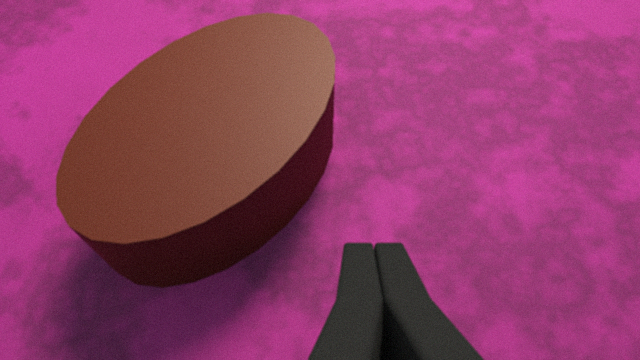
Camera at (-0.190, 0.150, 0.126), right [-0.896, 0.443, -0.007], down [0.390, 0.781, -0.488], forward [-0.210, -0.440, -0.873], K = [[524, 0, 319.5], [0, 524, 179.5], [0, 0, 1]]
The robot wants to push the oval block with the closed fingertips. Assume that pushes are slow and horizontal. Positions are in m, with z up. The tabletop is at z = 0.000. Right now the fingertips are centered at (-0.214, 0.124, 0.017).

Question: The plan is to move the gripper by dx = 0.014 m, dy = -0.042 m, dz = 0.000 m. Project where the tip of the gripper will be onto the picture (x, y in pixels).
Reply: (237, 164)

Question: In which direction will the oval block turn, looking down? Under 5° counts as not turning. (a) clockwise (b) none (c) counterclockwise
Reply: b

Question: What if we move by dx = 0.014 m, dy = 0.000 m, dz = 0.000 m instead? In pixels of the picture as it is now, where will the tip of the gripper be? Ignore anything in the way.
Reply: (314, 320)

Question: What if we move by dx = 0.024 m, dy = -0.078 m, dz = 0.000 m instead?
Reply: (152, 75)

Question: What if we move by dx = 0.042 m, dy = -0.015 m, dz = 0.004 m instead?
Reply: (155, 313)

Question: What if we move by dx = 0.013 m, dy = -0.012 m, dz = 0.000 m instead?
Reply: (292, 267)
